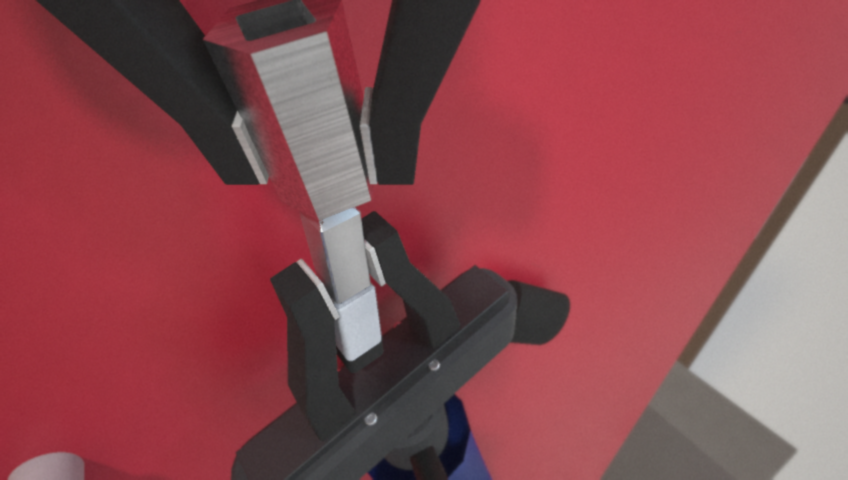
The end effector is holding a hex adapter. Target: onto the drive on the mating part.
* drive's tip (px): (328, 204)
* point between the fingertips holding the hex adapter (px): (322, 165)
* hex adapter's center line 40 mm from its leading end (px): (277, 27)
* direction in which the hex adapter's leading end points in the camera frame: [0.10, 0.64, 0.76]
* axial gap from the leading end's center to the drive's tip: 6.6 mm
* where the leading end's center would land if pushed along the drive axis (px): (335, 202)

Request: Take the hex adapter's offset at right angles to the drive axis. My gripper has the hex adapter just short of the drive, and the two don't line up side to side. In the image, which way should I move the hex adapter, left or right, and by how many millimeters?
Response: Left, 2.0 mm

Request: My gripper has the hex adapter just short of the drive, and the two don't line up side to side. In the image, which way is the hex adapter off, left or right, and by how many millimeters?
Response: Right, 2.0 mm

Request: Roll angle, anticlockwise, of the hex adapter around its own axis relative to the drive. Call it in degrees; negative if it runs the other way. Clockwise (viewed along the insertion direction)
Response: -14.3

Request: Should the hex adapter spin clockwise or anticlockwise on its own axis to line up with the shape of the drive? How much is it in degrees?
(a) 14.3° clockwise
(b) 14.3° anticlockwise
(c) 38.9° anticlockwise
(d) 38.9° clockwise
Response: b

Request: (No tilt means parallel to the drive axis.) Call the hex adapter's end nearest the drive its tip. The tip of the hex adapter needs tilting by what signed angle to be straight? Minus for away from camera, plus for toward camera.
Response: +3.2°

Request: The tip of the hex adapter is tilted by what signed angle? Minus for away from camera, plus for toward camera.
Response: -3.2°

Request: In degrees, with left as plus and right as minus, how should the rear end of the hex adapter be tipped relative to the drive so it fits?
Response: -6.4°

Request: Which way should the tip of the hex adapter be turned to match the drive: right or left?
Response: Left
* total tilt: 7.1°
